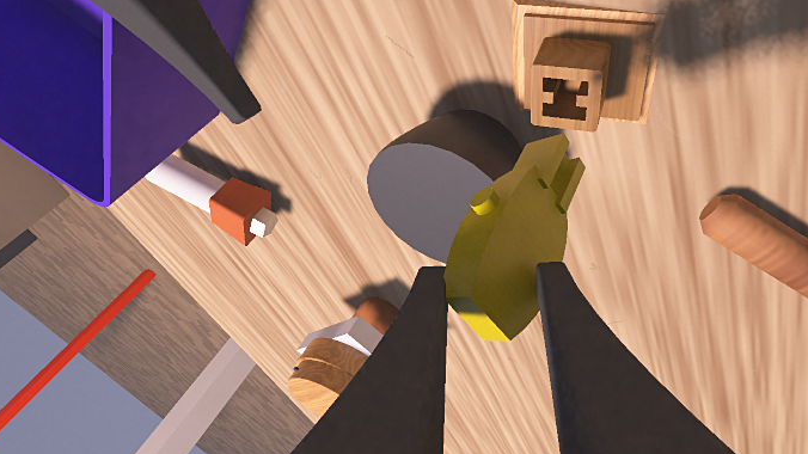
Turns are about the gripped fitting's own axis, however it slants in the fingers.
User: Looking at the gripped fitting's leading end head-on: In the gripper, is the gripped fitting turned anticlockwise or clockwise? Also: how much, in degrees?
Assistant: Clockwise, 36°

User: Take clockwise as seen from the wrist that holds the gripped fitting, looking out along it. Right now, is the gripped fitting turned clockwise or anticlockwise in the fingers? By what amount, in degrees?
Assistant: Anticlockwise, 36°

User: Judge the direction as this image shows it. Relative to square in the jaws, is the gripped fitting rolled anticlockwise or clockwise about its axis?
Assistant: Anticlockwise

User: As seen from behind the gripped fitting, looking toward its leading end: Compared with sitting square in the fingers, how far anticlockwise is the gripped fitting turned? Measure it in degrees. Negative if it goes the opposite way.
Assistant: +36

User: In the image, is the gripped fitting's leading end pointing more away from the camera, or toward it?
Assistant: Away
